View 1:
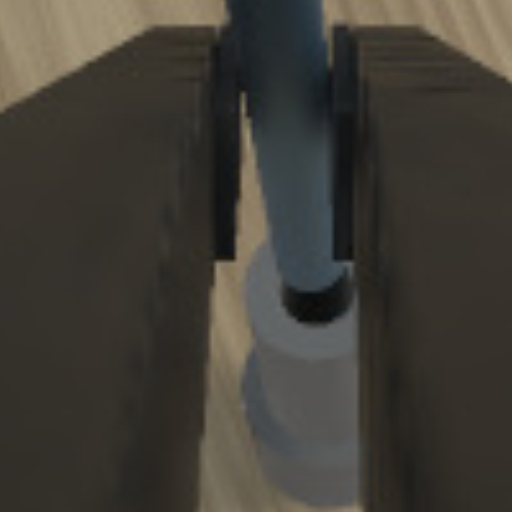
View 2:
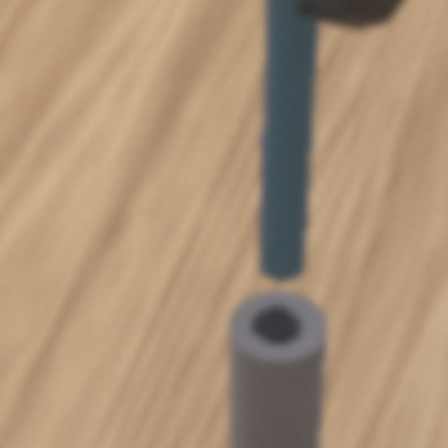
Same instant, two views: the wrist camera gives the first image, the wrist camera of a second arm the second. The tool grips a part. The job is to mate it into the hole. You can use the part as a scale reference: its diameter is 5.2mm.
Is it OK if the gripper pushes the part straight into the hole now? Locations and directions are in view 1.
Yes. It's lined up and straight, so guide it straight in.
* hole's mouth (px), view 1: (315, 289)
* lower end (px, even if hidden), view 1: (310, 259)
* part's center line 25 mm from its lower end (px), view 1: (295, 154)
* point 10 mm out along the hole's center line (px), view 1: (311, 254)
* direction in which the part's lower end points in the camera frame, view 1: [0.04, 0.32, 0.95]
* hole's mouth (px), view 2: (278, 325)
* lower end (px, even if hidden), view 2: (281, 268)
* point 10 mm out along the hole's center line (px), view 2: (280, 259)
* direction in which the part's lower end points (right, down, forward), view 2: [-0.03, 0.64, 0.77]
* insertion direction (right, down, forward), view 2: [-0.02, 0.65, 0.76]
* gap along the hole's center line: 9 mm
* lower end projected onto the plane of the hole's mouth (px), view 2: (279, 325)
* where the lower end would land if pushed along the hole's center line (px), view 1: (314, 289)
